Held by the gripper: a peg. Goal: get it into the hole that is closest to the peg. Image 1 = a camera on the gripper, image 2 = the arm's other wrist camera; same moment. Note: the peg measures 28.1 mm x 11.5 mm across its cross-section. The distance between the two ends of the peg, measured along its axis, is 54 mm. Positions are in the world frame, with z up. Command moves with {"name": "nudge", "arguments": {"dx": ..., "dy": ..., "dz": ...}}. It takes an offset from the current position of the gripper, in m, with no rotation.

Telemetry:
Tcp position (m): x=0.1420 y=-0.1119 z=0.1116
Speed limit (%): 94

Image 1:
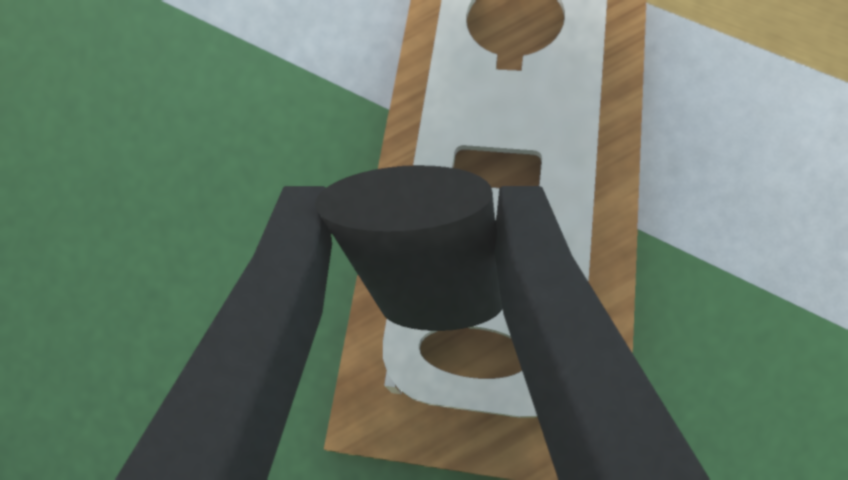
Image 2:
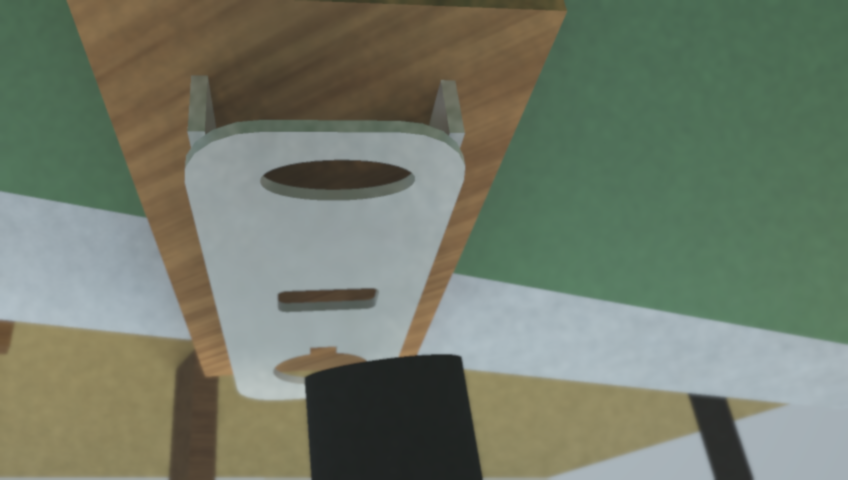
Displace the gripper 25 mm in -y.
{"name": "nudge", "arguments": {"dx": 0.0000, "dy": -0.0250, "dz": 0.0000}}
